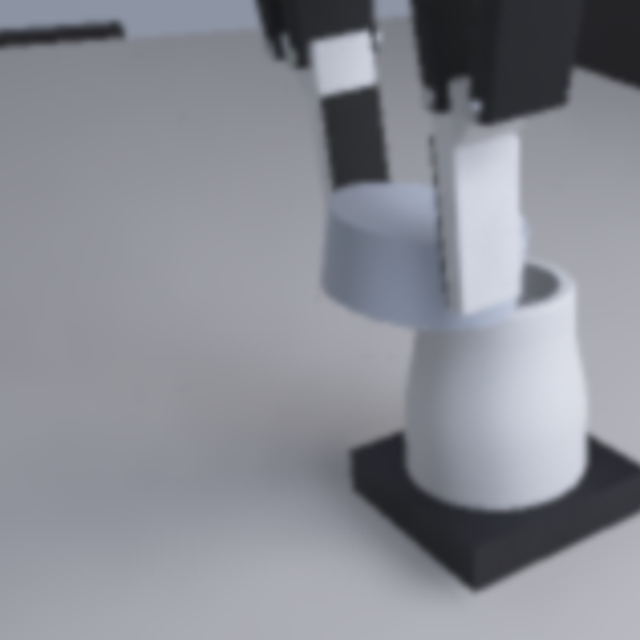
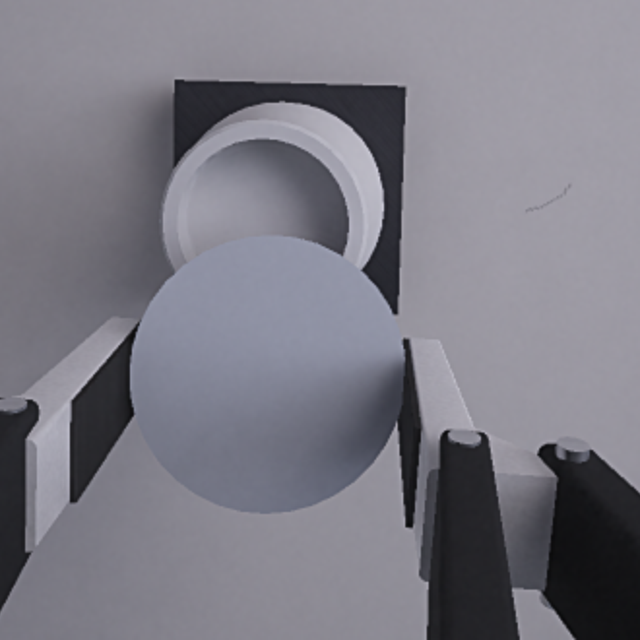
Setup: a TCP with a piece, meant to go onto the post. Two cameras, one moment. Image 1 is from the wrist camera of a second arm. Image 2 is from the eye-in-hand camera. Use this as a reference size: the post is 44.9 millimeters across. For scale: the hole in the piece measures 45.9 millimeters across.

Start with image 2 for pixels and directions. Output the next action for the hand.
Tilt the piece's back end 4.7° left and 8.2° down in the image, pivoting on its leading end. Move the piece 2 mm left and 27 mm up in the image. Then push it straight on.
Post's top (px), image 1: (494, 283)
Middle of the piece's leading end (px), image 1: (418, 290)
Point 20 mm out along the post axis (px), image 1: (493, 213)
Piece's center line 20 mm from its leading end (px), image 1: (428, 216)
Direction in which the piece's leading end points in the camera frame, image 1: [-0.14, 0.90, 0.42]
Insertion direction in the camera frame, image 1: [0.02, 0.90, 0.44]
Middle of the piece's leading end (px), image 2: (272, 356)
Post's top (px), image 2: (263, 224)
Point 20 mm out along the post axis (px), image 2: (250, 238)
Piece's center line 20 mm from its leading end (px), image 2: (269, 372)
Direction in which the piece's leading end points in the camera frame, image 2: [-0.06, 0.05, 1.00]
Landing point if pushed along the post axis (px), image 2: (275, 349)
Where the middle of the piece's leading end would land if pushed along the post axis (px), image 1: (419, 311)
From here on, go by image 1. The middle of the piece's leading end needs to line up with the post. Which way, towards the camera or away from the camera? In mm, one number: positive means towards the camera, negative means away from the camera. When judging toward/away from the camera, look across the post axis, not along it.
-18
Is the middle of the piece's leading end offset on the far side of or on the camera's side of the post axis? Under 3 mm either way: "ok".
Camera's side
